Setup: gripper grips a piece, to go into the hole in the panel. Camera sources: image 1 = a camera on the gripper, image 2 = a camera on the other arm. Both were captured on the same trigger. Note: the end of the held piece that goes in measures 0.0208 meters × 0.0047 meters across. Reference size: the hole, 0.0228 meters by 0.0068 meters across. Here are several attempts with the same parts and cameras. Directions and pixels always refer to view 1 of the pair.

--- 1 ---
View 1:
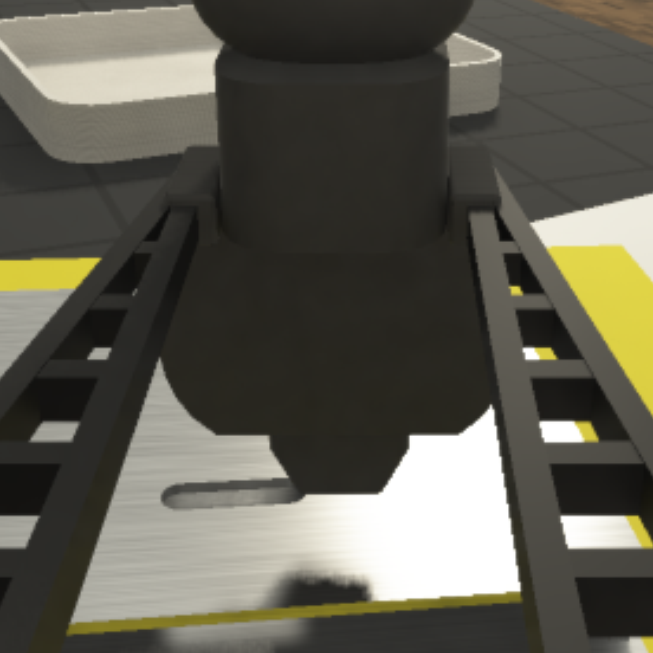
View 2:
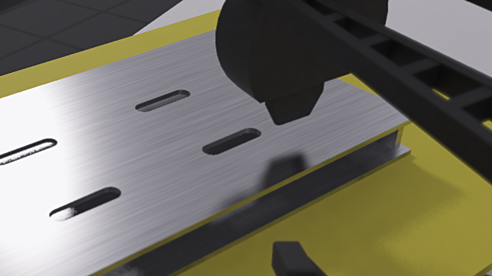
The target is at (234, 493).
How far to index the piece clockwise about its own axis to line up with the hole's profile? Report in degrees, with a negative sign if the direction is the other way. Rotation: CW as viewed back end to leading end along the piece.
-8
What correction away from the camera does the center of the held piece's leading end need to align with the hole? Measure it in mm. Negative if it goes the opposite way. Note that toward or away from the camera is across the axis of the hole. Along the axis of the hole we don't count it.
8.9
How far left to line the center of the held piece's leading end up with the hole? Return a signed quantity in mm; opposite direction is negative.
16.2
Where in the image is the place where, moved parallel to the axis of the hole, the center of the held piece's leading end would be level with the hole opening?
(339, 528)

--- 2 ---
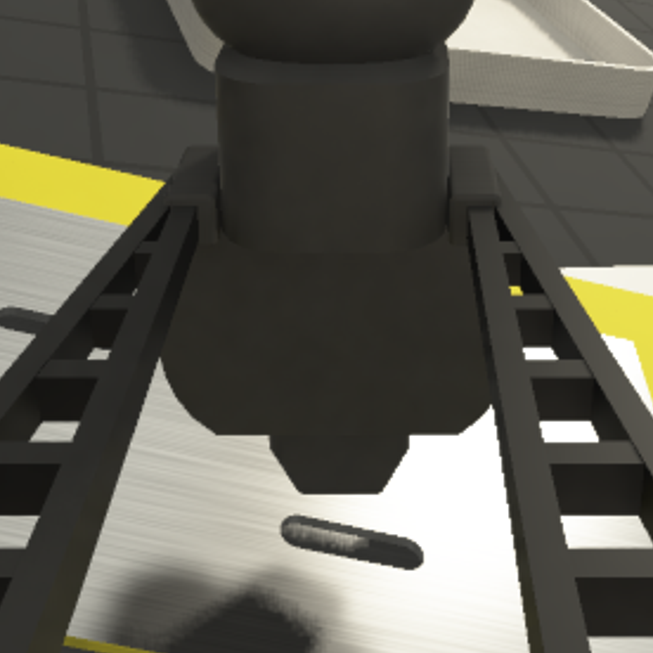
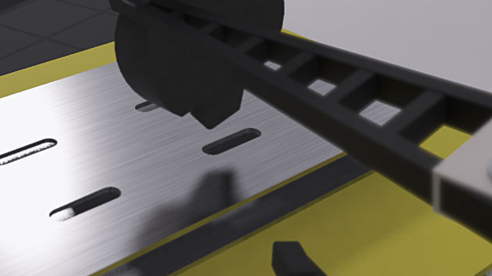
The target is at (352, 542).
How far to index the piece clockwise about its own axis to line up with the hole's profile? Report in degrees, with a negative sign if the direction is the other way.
0
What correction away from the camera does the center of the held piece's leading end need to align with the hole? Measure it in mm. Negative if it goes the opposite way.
0.9
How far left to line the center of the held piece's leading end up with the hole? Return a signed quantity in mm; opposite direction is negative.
-4.3
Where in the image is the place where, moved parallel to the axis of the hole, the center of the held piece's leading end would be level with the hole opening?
(325, 536)

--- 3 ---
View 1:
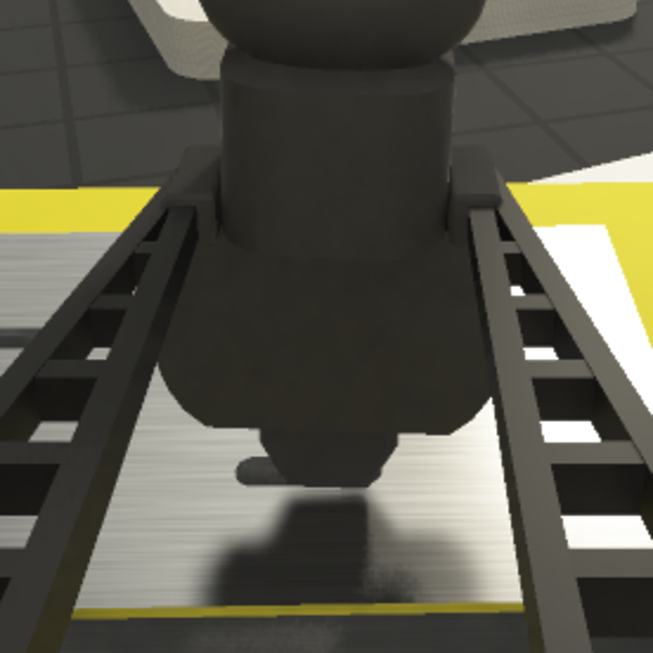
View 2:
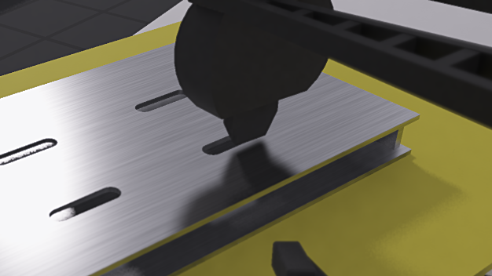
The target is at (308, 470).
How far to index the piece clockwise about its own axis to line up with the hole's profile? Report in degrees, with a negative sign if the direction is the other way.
-1
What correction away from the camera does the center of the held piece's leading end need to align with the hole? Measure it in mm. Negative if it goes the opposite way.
4.6
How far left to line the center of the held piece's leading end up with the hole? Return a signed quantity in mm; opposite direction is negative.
2.8
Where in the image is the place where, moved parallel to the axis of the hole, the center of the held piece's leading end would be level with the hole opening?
(328, 490)
